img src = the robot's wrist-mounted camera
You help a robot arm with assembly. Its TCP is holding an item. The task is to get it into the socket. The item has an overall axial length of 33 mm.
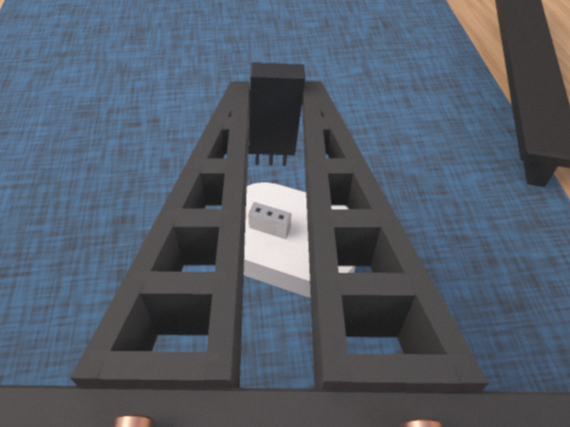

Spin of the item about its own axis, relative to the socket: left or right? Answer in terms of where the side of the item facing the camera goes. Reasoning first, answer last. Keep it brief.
Across its tip, its midline runs from (255, 163) to (286, 164)
Matched to the socket, that would run from (256, 159) to (285, 168)
So it's rolled about 19° right
Answer: Right
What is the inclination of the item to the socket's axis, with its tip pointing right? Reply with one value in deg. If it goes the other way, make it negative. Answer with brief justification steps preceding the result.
Tip at (270, 164)
30 mm back along its center line: (277, 80)
If it were straight, that would be at (269, 78)
The difference has a component of 7.7 px right
At about 4.61 px/mm, that's 7.7 / 4.61 = 1.7 mm
Its tail end leans asin(1.7 / 30) = 3° that way, so its tip points left
Answer: -3
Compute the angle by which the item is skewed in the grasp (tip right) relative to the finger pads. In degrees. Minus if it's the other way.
-3
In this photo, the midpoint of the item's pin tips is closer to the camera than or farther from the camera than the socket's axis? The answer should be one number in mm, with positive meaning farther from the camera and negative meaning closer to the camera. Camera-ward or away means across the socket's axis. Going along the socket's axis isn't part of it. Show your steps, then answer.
Tip at (270, 164), socket at (269, 213)
Gap along the axis ≈ 21.6 mm
Pushed straight in, it lands at (271, 210)
Its miss has a component of 2.7 px farther from the camera
Scale that way ≈ 3.0 px/mm
Offset = 2.7 / 3.0 = 0.9 mm
Answer: 0.9
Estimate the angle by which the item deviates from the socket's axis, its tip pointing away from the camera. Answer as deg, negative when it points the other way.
1
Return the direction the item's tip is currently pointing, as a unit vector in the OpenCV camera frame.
[-0.03, 0.70, 0.72]
